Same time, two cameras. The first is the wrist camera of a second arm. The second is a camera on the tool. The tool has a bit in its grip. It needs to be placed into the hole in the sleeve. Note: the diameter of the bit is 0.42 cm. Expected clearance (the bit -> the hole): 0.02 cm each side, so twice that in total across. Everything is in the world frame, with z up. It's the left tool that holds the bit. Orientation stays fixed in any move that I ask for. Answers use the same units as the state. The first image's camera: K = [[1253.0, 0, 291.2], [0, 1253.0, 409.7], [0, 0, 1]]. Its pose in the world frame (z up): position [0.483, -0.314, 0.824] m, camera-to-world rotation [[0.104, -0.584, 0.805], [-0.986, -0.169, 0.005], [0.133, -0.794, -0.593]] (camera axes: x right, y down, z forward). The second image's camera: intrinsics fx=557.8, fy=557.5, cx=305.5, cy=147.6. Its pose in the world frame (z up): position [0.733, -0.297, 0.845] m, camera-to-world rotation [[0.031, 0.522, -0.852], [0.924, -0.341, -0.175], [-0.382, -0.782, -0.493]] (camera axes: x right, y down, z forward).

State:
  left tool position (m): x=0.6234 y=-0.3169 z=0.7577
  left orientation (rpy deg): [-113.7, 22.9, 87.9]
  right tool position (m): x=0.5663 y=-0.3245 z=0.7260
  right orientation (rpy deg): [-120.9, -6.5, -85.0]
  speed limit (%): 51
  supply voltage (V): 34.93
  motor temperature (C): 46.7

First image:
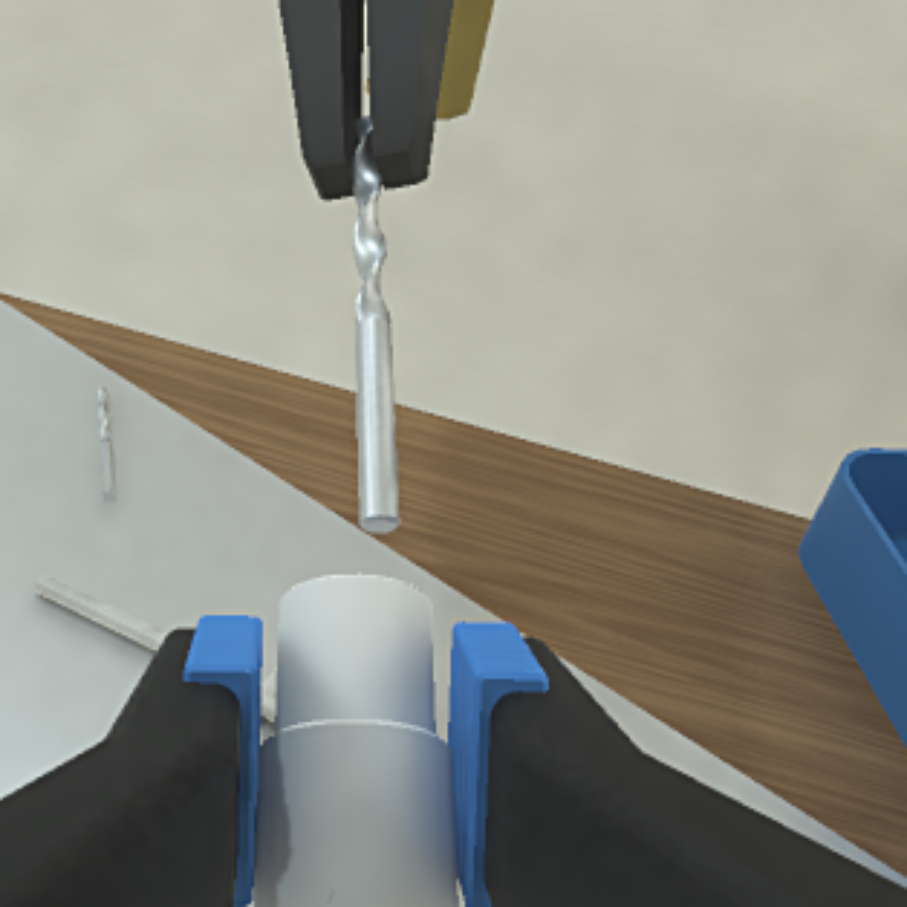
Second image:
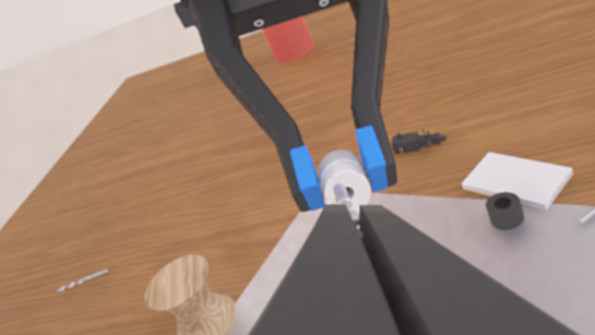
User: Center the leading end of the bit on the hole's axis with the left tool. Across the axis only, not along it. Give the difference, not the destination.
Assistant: x=0.0013 y=0.0021 z=-0.0039

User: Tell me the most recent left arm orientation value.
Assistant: [-113.7, 22.9, 87.9]
